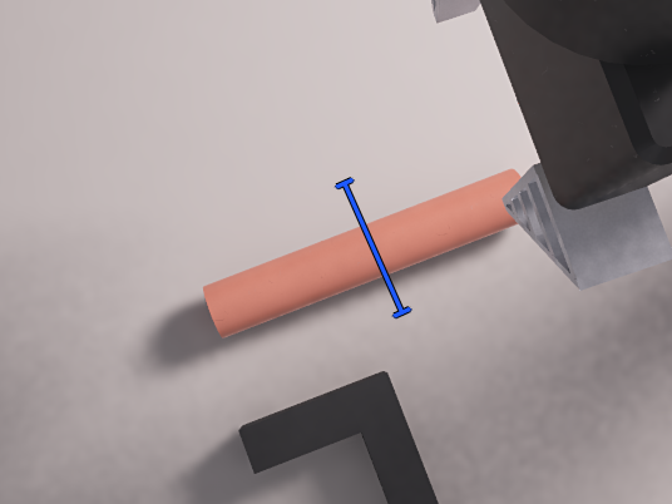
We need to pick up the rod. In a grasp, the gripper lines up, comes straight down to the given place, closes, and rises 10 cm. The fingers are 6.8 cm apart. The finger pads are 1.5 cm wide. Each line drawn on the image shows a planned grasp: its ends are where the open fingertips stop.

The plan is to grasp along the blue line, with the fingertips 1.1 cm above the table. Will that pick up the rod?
Yes.
